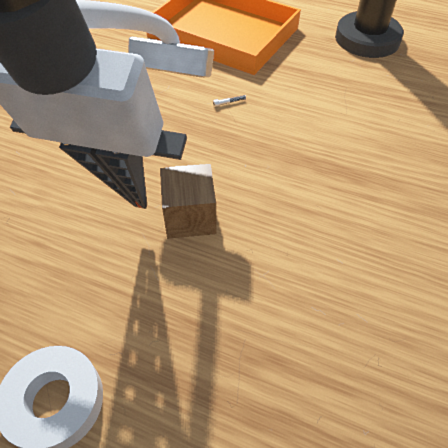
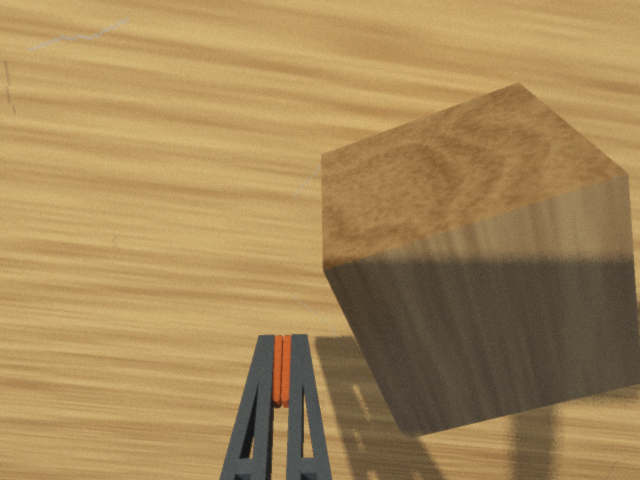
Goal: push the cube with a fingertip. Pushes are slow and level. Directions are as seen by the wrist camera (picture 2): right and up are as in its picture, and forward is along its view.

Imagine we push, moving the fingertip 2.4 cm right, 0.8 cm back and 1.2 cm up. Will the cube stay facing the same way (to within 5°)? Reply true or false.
true

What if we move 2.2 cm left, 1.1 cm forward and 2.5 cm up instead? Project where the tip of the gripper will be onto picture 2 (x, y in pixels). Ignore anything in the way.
(199, 230)

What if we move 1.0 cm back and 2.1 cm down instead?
(280, 452)

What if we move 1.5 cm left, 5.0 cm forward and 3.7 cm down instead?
(247, 422)

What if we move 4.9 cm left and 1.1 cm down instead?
(68, 386)

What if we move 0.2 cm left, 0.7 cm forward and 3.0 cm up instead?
(277, 209)
